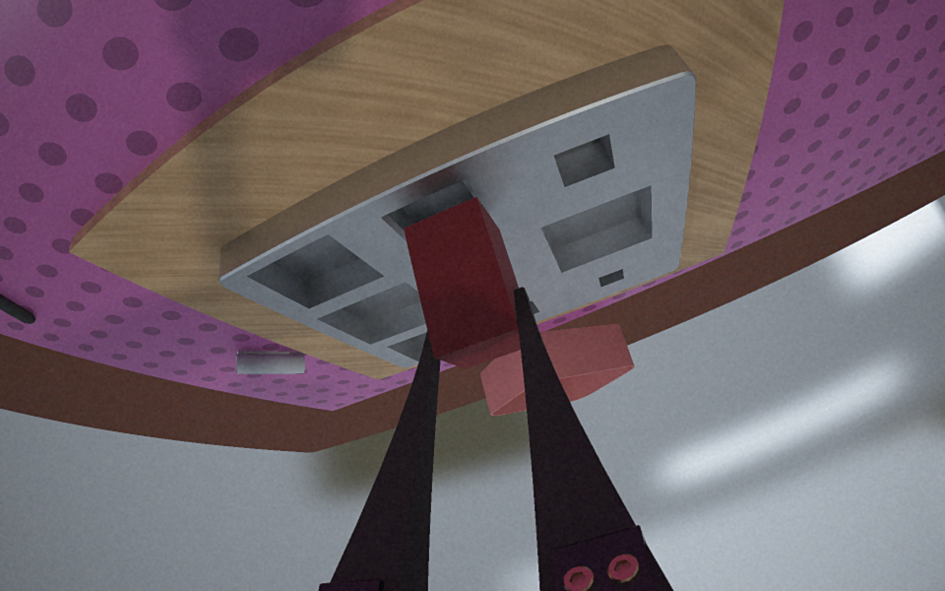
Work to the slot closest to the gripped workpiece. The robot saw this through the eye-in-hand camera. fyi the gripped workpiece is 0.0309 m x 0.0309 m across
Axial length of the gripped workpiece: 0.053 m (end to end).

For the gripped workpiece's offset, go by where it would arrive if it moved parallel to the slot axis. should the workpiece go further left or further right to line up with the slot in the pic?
further left
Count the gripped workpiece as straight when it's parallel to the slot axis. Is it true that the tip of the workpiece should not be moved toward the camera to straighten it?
Yes
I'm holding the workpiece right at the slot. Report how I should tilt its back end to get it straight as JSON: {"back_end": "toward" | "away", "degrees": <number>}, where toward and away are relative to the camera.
{"back_end": "toward", "degrees": 4}
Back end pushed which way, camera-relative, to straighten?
Toward the camera.
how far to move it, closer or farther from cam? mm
farther, 2.6 mm
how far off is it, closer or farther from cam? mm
closer, 2.6 mm
